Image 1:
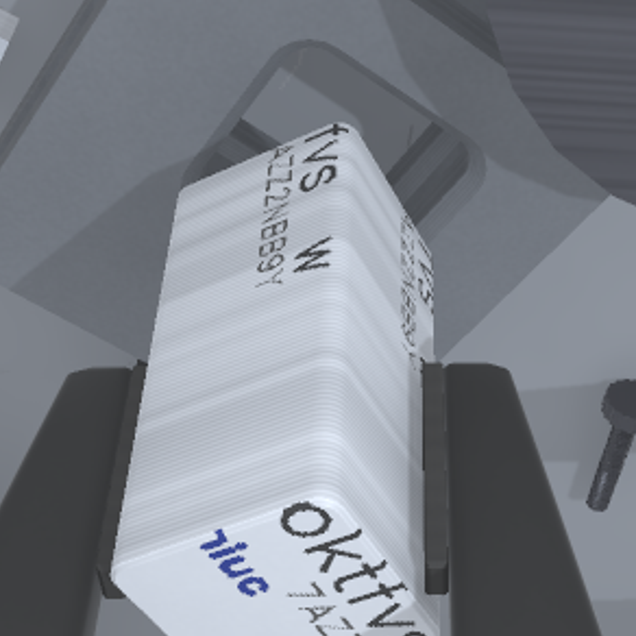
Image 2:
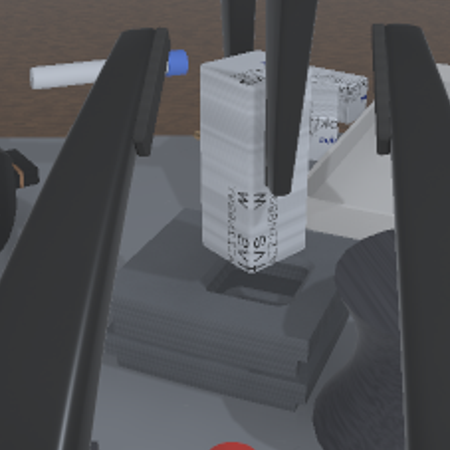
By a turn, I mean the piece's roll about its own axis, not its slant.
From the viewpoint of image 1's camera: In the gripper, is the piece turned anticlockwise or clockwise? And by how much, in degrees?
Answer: Anticlockwise, 25.3°

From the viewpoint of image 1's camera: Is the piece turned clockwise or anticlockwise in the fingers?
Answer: Anticlockwise

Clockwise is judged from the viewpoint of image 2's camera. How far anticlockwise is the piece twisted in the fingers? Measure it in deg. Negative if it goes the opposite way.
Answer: 25.3

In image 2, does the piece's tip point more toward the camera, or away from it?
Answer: Away
